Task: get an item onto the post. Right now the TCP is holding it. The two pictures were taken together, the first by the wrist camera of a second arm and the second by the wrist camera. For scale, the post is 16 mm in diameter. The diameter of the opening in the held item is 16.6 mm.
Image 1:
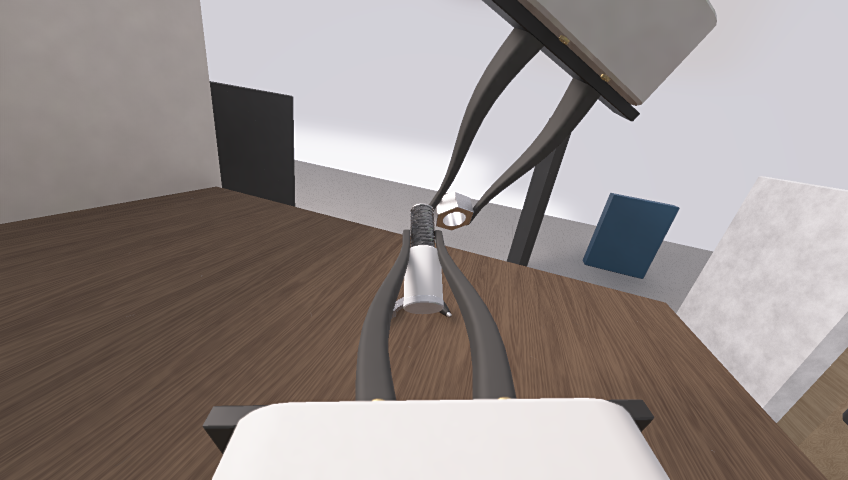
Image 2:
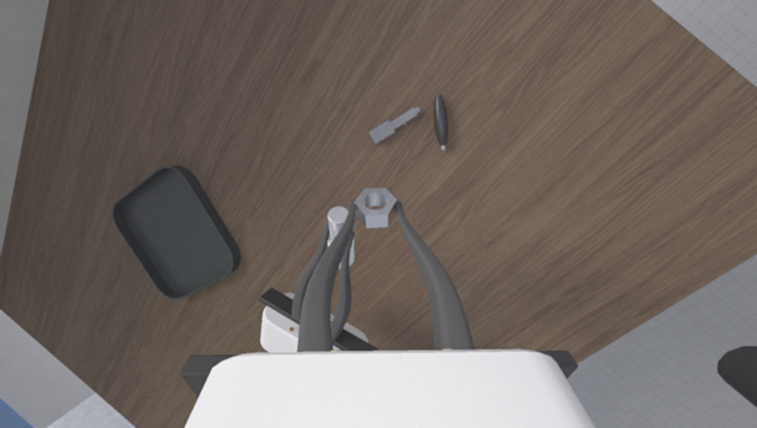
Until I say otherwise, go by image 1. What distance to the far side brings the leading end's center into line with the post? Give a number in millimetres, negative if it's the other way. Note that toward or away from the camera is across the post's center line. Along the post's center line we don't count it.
-15.8
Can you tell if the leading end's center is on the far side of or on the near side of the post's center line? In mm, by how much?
far side, 15.8 mm
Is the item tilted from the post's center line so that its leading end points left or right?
right
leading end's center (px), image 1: (454, 219)
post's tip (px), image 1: (422, 210)
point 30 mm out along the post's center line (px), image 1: (421, 176)
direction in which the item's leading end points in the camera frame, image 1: [0.12, 0.85, -0.52]
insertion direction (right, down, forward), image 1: [0.01, 0.86, -0.51]
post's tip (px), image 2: (338, 214)
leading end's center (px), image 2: (376, 214)
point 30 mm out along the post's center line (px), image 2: (336, 185)
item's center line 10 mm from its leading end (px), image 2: (375, 204)
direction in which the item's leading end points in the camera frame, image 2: [0.02, 0.66, 0.75]
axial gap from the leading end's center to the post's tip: 1.9 mm
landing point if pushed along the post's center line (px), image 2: (375, 215)
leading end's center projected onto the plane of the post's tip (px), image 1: (454, 221)
